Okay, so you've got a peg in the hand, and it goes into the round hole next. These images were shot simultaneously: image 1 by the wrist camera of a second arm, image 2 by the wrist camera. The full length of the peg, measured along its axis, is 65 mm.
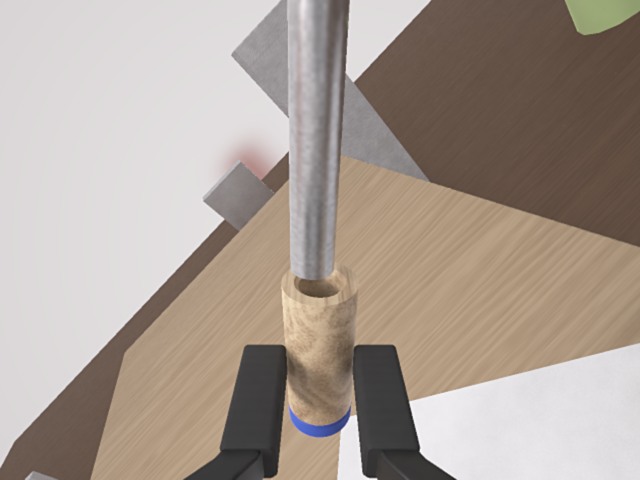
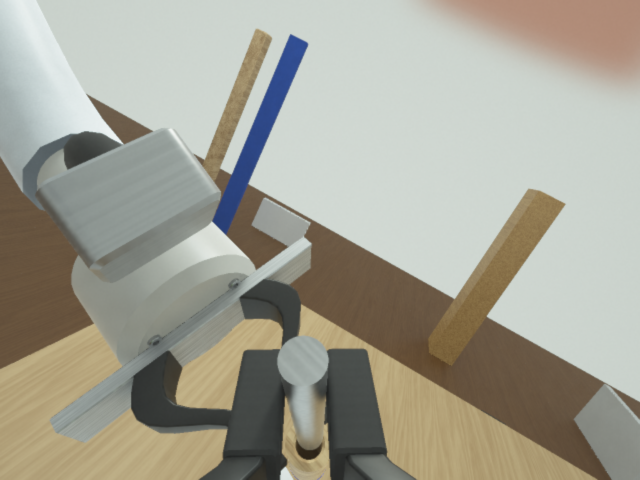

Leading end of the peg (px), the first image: (312, 266)
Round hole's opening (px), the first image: (320, 281)
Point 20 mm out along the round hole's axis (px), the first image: (320, 176)
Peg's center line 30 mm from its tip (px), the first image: (316, 80)
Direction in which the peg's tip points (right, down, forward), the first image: [-0.03, 0.87, 0.50]
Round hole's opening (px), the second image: (308, 444)
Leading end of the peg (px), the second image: (310, 435)
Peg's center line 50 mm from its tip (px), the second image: (305, 387)
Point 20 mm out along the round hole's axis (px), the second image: (309, 430)
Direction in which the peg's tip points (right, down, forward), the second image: [-0.01, 0.59, 0.81]
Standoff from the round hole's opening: 3.8 mm
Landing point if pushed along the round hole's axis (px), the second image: (309, 437)
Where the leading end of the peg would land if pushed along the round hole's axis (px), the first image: (312, 284)
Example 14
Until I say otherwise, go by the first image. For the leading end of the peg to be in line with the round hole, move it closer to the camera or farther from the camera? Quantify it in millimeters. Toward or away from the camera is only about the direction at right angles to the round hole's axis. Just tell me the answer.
Farther, 1.0 mm
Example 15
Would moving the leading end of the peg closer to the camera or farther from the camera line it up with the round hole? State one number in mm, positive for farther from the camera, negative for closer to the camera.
+1.0
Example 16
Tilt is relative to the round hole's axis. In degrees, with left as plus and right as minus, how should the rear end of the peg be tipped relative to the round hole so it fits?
+2°
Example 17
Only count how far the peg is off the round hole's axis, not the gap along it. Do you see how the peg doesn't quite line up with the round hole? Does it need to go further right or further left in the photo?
It needs to go further right.
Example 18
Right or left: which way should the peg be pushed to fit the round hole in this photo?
It should be pushed to the right.
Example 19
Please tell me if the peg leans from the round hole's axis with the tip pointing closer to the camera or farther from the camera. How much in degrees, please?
0°
